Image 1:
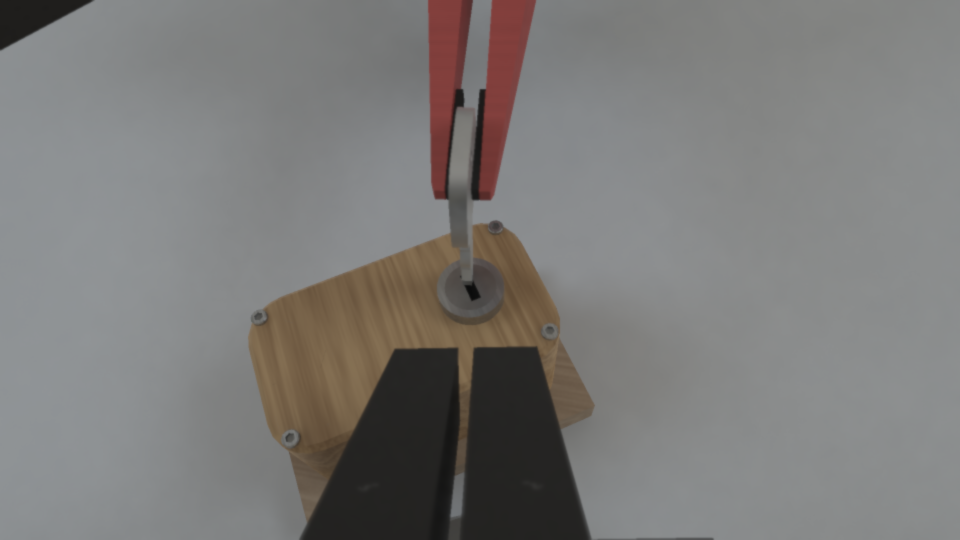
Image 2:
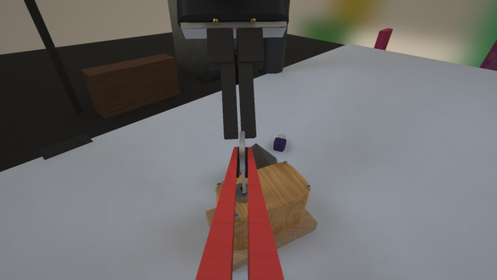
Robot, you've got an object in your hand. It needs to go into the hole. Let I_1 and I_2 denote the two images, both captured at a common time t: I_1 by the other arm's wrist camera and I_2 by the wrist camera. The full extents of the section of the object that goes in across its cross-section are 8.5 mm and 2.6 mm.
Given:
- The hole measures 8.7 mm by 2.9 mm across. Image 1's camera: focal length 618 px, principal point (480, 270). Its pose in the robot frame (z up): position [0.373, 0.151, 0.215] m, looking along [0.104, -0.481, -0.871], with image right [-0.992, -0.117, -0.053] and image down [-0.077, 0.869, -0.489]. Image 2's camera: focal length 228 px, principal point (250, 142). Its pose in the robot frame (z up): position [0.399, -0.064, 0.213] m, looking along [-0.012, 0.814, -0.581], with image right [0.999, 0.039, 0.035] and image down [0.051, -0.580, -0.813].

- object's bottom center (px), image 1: (467, 281)
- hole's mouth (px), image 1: (470, 286)
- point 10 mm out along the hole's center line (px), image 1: (467, 269)
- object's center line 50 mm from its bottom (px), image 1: (463, 164)
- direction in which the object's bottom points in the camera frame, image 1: [0.00, 0.51, 0.86]
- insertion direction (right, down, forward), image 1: [0.05, 0.49, 0.87]
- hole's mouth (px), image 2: (243, 190)
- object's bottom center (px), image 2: (244, 191)
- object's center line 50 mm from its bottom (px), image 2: (242, 146)
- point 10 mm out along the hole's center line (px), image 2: (243, 182)
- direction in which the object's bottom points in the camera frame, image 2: [0.01, 0.80, 0.60]
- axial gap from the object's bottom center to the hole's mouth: 0.2 mm
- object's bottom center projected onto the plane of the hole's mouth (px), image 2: (244, 192)
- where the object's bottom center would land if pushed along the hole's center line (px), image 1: (467, 281)
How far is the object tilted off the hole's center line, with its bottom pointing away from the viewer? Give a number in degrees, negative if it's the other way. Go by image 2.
1
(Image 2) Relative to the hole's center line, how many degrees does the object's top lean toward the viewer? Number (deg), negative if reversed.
1
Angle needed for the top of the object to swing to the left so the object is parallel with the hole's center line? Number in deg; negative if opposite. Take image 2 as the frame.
-3
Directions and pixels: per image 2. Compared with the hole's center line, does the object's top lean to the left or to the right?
left
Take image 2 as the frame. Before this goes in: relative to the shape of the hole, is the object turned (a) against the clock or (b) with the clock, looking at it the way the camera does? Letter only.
b
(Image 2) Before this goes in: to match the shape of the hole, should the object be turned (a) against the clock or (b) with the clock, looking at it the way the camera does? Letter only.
a
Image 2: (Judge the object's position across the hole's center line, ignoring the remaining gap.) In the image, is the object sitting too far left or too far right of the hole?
Right
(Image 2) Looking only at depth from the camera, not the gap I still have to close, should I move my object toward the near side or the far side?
Toward the far side.
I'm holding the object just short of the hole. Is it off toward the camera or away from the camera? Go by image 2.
It's off toward the camera.
